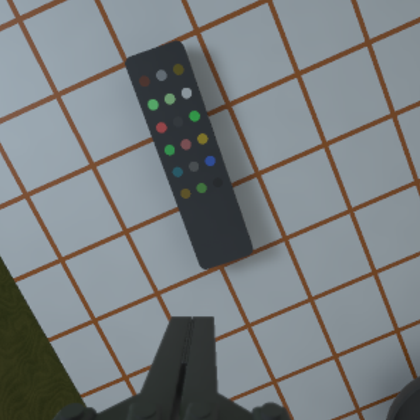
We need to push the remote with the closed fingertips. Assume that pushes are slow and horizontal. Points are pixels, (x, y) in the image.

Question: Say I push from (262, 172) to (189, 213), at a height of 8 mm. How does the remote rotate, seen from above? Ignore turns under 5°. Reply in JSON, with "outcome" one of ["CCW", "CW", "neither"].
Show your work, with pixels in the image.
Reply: In the image, it goes mostly left.
The center of mass is at (193, 160).
The push's line passes below the center of mass.
Pushing left, below the center of mass, turns it clockwise.
Answer: {"outcome": "CW"}
